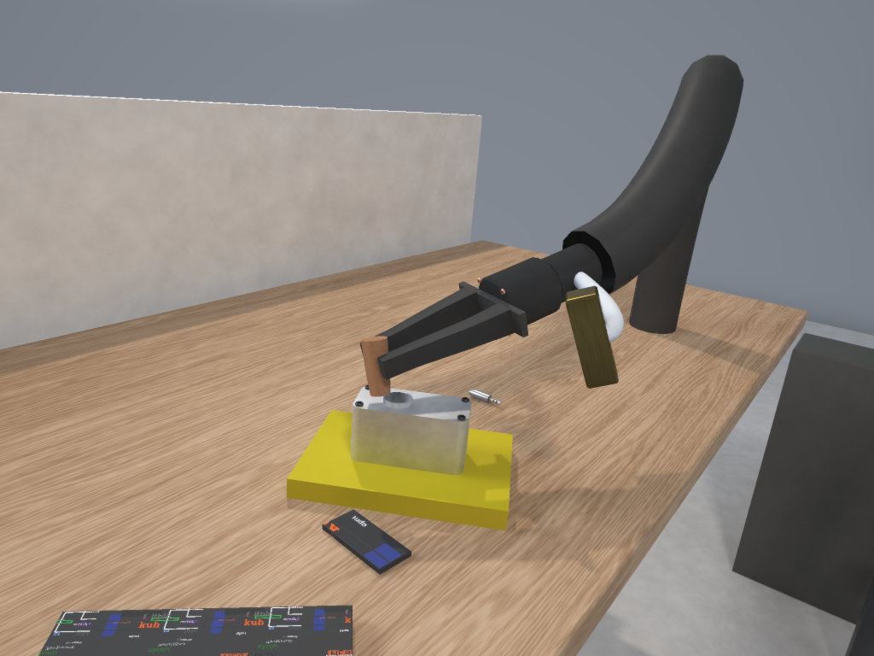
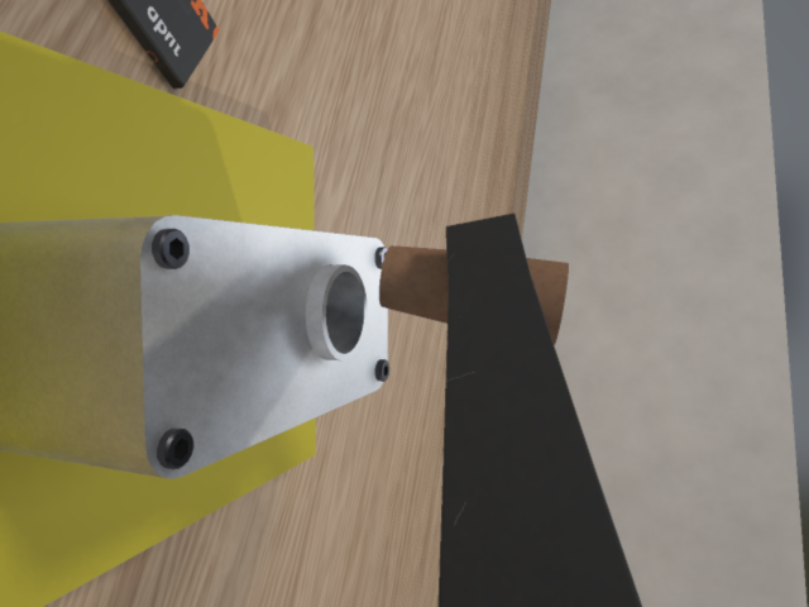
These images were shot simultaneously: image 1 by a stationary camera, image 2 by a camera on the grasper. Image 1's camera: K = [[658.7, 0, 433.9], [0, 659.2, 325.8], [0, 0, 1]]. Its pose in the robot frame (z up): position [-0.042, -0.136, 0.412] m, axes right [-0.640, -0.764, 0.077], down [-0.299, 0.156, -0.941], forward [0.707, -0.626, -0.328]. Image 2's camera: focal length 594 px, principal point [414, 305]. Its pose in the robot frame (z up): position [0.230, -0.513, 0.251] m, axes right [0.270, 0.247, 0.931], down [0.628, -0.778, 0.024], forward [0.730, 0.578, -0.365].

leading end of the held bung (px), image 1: [380, 394]
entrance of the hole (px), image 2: [346, 312]
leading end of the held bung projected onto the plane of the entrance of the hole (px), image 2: [369, 276]
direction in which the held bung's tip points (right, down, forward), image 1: [0.10, 0.98, 0.16]
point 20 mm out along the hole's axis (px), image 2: [423, 315]
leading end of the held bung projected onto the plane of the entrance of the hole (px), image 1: [380, 399]
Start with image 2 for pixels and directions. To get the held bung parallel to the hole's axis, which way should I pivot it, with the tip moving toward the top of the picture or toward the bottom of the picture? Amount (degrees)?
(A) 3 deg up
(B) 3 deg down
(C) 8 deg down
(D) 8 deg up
C
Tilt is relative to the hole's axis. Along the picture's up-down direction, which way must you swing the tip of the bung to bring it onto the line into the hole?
Downward
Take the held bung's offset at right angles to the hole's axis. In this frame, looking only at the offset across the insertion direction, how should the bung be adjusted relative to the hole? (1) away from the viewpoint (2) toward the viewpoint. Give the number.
2
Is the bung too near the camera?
No
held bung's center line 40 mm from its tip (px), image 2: [543, 301]
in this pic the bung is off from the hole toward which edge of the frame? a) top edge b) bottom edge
a
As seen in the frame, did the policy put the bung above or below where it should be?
Above
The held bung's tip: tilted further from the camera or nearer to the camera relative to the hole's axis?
nearer
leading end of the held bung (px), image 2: [387, 276]
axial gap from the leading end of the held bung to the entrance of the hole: 5 mm
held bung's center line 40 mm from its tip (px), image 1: [374, 344]
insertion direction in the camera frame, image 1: [-0.08, 0.94, 0.33]
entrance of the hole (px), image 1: [398, 397]
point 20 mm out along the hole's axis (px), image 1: [399, 374]
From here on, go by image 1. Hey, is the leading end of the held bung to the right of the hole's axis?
no
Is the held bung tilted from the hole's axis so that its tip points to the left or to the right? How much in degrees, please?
right, 10 deg
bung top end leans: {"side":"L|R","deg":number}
{"side":"L","deg":10}
